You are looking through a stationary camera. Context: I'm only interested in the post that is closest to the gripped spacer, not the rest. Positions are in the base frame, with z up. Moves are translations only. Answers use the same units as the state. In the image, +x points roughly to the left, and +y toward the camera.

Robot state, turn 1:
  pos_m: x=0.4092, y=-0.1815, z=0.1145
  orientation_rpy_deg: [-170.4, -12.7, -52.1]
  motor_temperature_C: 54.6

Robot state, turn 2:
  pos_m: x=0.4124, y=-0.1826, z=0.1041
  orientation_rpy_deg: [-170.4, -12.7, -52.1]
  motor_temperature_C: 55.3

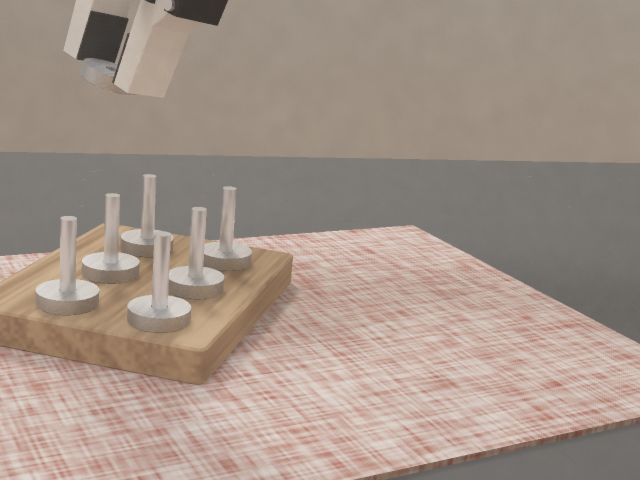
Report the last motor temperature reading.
55.3 C

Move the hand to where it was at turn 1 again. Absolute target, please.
x=0.4092, y=-0.1815, z=0.1145

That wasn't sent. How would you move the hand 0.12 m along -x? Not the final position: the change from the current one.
x=-0.1200, y=0.0000, z=0.0000
